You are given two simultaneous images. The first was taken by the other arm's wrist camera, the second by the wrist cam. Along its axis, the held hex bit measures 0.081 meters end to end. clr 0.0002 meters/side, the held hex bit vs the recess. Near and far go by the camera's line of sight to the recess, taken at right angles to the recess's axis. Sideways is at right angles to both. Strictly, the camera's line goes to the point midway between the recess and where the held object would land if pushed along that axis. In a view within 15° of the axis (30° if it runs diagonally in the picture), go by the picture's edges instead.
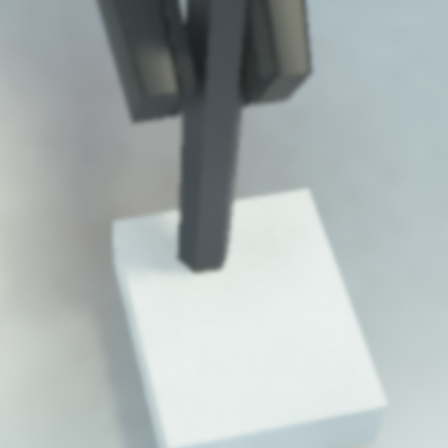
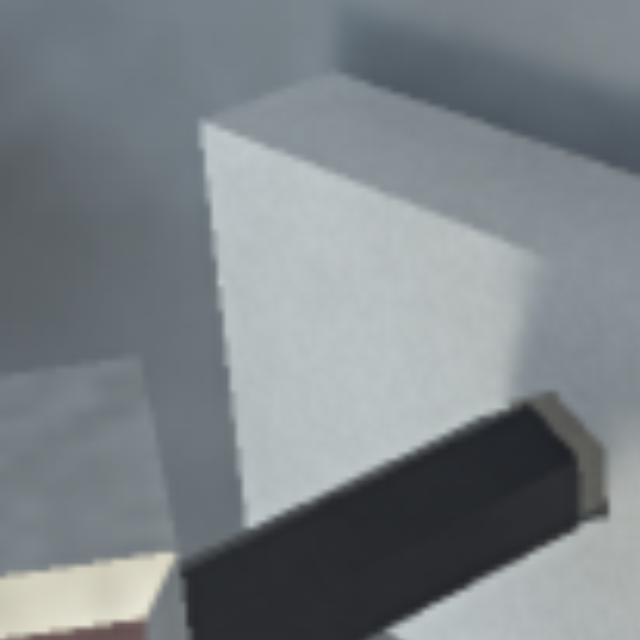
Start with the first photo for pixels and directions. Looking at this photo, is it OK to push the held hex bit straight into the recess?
Yes. It's lined up and straight, so push it straight in.
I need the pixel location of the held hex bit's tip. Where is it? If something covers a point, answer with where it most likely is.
[203, 249]
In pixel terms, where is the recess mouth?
[203, 253]
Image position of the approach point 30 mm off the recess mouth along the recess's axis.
[211, 125]
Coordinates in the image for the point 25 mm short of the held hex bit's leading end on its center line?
[210, 144]
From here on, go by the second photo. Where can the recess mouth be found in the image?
[557, 459]
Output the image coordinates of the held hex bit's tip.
[539, 466]
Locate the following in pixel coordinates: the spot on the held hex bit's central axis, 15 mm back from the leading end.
[341, 566]
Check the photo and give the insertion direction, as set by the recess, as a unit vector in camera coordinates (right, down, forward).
[0.83, -0.28, 0.48]
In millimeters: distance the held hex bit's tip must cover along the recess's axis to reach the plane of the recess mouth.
1 mm
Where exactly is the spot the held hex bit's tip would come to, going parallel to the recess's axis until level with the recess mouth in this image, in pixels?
[555, 458]
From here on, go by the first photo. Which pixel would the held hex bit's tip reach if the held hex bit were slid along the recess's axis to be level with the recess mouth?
[203, 253]
